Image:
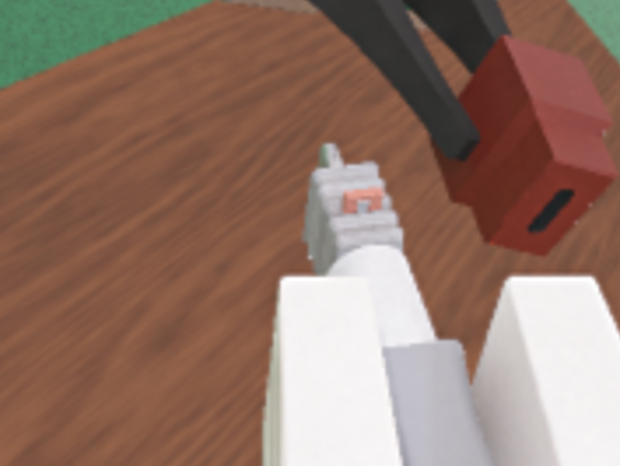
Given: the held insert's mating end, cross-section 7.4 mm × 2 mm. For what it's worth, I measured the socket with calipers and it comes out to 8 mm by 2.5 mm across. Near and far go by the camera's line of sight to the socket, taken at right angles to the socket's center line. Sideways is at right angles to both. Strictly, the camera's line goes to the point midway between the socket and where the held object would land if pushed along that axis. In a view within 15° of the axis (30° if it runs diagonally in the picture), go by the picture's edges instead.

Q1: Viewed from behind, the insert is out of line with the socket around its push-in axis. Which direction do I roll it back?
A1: Clockwise
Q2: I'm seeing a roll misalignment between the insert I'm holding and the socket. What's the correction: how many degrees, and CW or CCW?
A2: 22.3° CW
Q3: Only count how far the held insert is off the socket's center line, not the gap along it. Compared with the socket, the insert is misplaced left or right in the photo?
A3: Left
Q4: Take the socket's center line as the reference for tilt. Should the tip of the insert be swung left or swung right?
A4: It should be swung right.
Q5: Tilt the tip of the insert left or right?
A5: Right
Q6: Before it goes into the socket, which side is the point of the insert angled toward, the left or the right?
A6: It's angled toward the left.
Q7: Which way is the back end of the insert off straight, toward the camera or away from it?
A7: Away from the camera, by 3.6°.
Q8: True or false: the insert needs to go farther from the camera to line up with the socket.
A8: True
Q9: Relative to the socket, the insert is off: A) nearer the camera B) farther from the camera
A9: A
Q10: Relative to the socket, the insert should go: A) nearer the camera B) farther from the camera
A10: B
